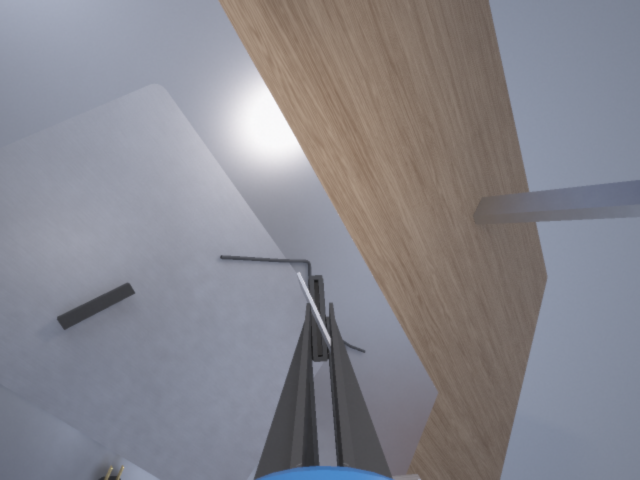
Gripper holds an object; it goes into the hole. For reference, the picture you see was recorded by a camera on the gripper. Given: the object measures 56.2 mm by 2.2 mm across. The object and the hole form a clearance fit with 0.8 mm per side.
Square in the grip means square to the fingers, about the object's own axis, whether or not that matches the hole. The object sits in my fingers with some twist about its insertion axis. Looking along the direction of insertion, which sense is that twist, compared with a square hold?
Counterclockwise

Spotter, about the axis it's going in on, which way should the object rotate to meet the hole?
Clockwise

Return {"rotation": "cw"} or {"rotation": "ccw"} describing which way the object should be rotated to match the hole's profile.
{"rotation": "cw"}

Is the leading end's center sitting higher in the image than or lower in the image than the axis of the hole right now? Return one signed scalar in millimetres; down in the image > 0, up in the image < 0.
3

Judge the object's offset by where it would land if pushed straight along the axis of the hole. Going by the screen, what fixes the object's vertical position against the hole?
Bring it higher

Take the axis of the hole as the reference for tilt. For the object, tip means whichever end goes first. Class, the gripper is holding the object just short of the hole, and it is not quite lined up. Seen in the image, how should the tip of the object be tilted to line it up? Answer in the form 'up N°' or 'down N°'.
up 5°

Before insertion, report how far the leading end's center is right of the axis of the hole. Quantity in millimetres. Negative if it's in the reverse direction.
-1
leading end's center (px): (317, 320)
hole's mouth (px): (318, 316)
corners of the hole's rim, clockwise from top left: (313, 279), (318, 279), (322, 356), (317, 356)
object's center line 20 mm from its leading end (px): (316, 316)
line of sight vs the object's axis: 7°
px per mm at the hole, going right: 1.3
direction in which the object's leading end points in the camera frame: [0.02, 0.38, 0.93]
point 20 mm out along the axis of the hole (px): (318, 315)
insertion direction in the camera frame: [0.00, 0.29, 0.96]

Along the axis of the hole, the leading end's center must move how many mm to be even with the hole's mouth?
Unclear from nearly end-on: about 0 to 8 mm. A look from the side would settle it.
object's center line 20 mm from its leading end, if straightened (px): (317, 319)
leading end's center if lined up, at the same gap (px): (318, 316)
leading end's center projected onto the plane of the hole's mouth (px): (317, 320)
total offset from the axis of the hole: 3 mm
